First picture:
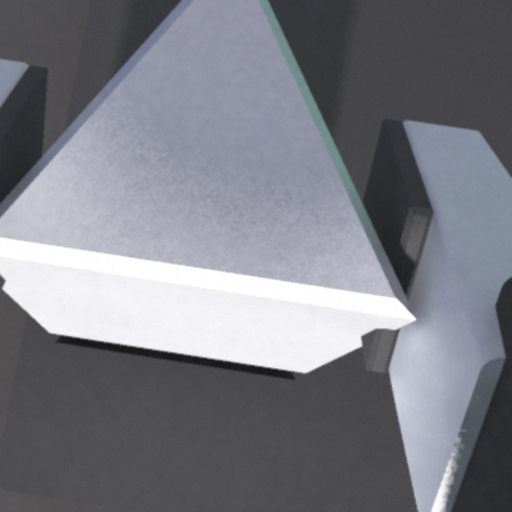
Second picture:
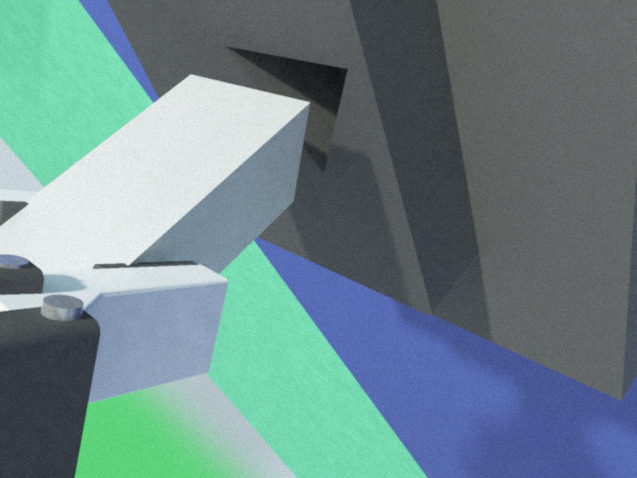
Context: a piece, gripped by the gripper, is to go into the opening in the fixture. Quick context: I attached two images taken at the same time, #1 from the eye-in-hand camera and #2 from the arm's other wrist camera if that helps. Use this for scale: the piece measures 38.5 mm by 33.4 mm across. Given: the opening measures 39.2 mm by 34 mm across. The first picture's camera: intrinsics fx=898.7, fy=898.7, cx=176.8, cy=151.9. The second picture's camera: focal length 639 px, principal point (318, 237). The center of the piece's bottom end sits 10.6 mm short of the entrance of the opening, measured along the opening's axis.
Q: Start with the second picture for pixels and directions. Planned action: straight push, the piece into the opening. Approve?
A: Yes. It's lined up and straight, so push it straight in.
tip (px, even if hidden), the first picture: (187, 280)
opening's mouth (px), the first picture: (185, 291)
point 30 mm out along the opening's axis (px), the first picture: (191, 256)
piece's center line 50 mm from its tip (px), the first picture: (199, 196)
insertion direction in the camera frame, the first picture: [-0.02, 0.30, 0.95]
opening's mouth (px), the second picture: (296, 99)
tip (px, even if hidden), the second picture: (266, 126)
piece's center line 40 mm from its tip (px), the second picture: (133, 243)
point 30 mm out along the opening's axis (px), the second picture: (205, 179)
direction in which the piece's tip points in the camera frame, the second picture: [0.63, -0.66, 0.42]
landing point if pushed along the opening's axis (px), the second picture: (296, 99)
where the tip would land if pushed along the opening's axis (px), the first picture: (186, 291)
